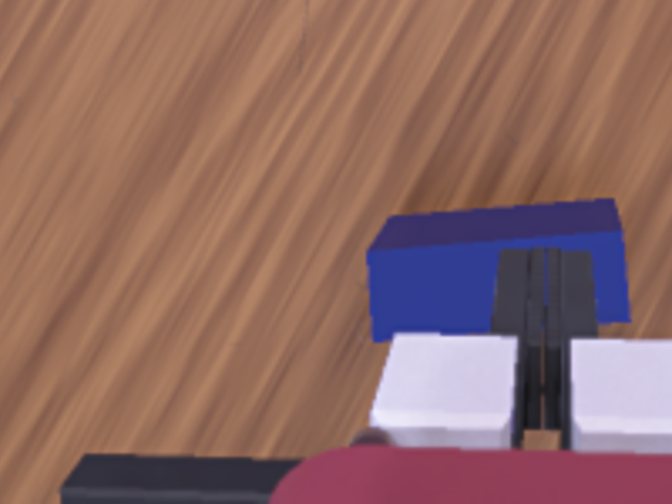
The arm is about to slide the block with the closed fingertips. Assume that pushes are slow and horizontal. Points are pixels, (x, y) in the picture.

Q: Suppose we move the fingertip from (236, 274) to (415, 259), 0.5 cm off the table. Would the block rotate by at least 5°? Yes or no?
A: No
